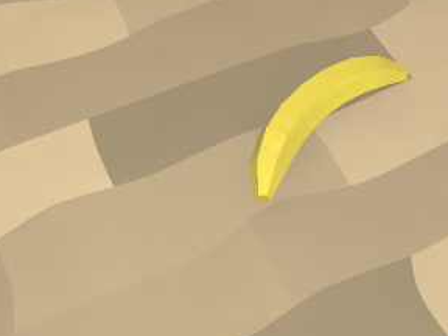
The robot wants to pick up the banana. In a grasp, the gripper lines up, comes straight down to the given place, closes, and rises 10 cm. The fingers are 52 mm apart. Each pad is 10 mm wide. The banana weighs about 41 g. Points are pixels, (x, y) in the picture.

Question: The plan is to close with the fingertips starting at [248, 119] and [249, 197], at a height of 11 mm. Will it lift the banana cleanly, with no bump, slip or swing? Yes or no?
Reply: No
